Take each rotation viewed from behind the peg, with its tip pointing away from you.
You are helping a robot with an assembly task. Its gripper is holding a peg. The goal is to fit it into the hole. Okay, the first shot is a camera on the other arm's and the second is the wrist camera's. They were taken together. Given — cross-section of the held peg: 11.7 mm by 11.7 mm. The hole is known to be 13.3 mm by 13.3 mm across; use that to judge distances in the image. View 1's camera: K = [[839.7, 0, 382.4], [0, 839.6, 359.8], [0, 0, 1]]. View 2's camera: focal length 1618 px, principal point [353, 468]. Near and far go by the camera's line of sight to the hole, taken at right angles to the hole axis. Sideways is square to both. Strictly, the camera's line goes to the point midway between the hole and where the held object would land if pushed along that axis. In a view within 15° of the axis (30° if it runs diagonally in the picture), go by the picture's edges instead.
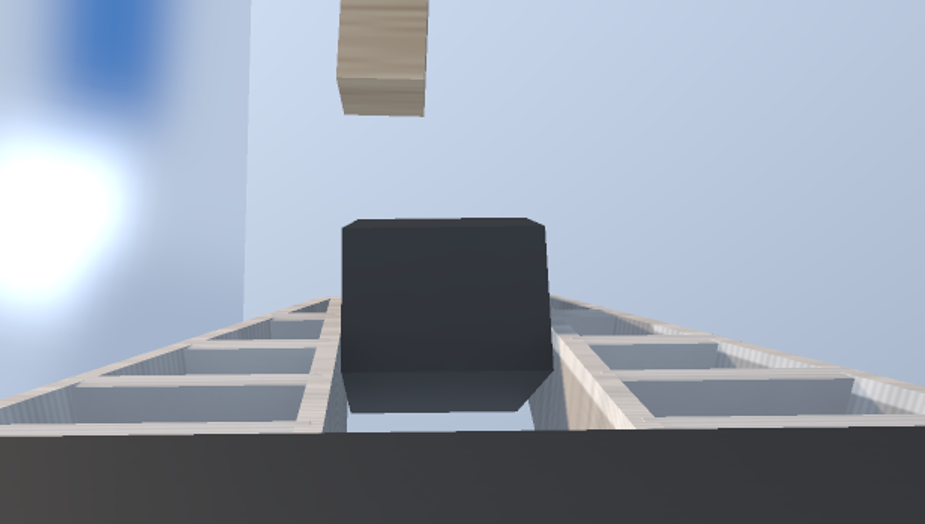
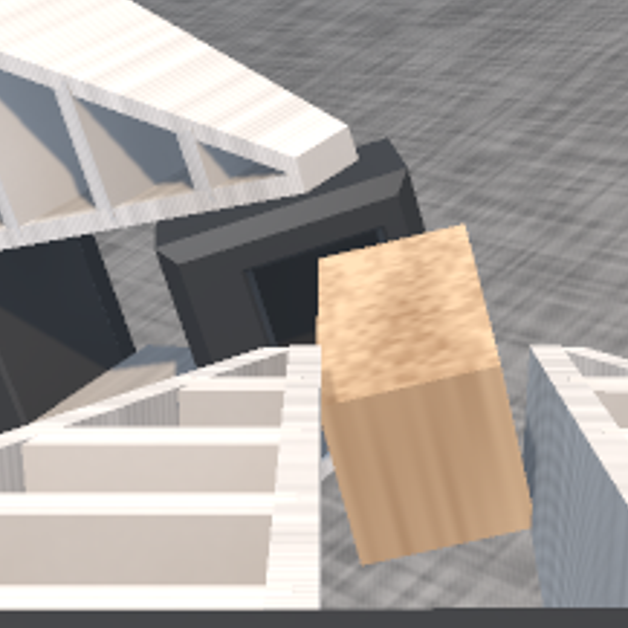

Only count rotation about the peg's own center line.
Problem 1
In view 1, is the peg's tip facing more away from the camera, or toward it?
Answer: toward
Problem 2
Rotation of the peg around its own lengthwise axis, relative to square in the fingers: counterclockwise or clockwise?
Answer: counterclockwise
